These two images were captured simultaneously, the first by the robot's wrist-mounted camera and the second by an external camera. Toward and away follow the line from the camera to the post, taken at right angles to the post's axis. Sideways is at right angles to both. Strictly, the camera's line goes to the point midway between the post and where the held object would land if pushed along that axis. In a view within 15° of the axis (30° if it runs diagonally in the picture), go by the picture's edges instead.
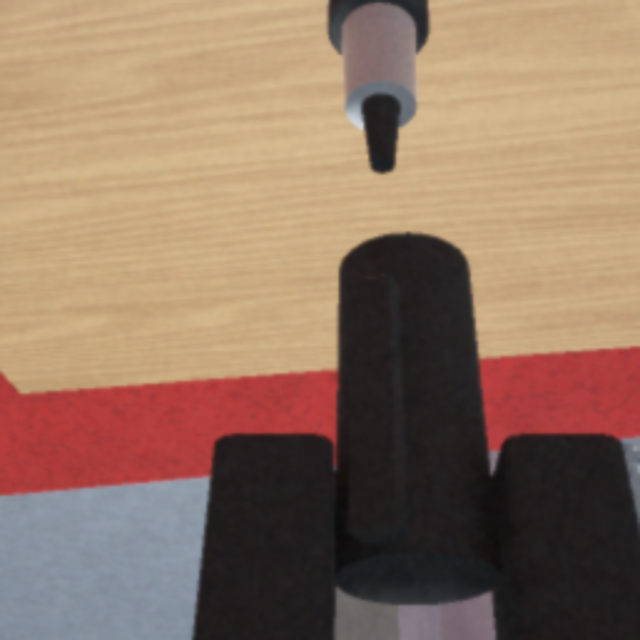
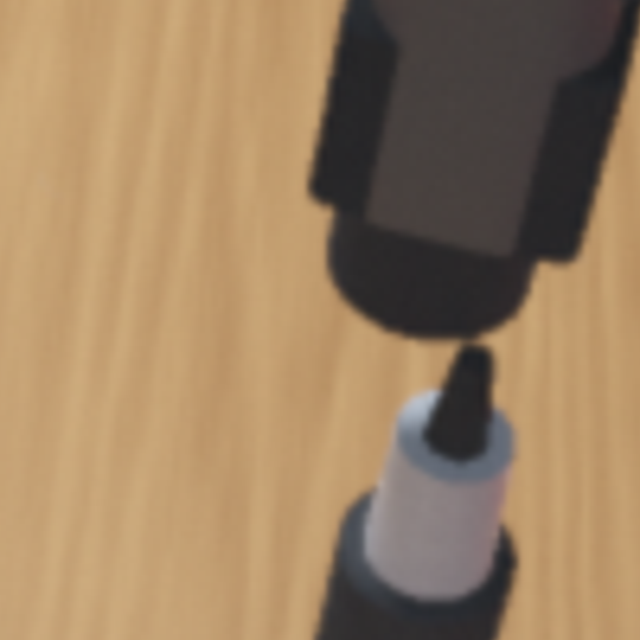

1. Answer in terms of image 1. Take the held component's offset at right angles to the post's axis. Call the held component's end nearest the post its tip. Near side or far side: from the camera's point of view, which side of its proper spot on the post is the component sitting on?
Far side
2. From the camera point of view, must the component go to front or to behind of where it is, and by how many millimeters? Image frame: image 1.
To front, 5.0 mm
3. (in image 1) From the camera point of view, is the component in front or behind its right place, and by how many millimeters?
Behind, 5.0 mm
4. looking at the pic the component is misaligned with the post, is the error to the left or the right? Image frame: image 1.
to the right
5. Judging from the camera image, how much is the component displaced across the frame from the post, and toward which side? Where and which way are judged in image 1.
2.0 mm toward the right
